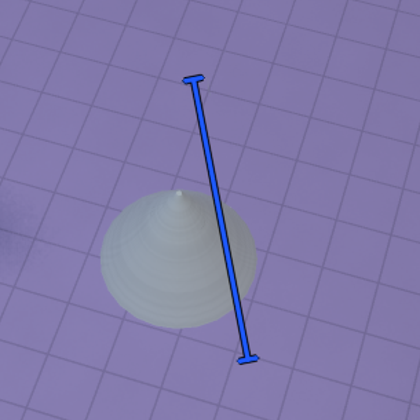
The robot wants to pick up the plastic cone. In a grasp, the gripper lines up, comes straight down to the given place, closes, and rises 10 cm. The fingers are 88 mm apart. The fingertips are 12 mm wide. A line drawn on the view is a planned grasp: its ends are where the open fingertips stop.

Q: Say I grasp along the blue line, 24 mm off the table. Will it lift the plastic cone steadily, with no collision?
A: No.
